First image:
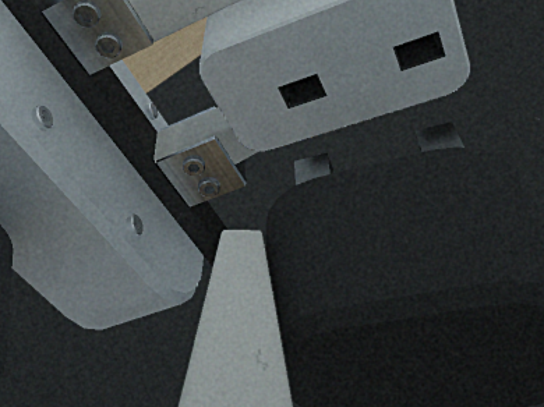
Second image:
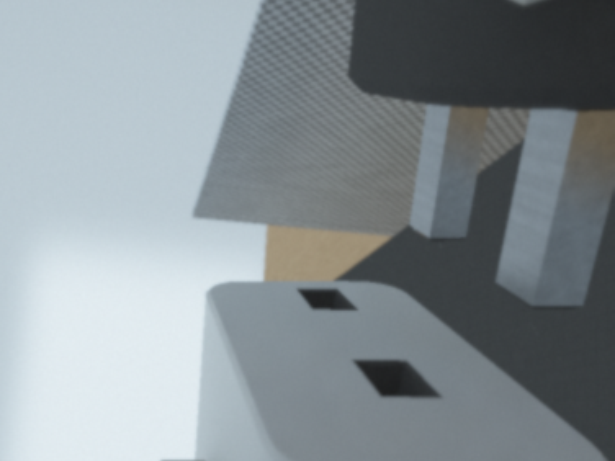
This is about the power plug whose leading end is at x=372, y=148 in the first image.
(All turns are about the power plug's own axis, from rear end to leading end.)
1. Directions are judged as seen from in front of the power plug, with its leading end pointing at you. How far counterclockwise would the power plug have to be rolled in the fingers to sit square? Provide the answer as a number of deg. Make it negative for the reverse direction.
23

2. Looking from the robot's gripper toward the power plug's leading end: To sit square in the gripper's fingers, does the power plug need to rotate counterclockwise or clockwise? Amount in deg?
Clockwise, 23°

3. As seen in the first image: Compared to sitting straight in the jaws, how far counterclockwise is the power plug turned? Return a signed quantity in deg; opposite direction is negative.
23

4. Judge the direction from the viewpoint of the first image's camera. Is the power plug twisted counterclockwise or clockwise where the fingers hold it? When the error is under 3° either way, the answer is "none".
Counterclockwise
